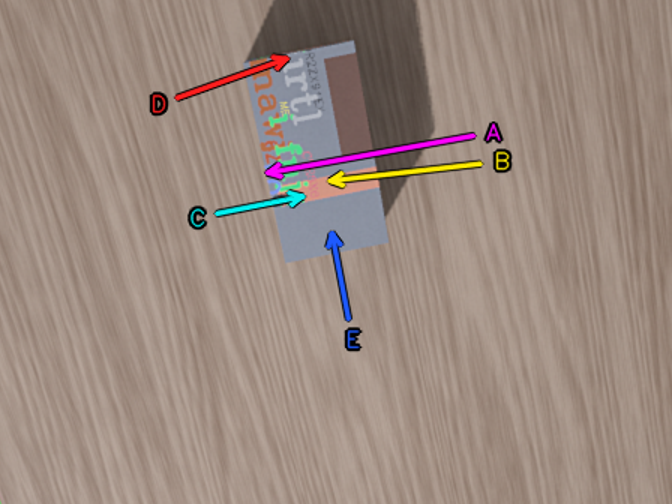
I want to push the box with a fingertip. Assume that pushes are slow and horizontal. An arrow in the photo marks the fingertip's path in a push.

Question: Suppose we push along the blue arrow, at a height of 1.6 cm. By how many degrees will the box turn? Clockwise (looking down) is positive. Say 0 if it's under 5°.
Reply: 0
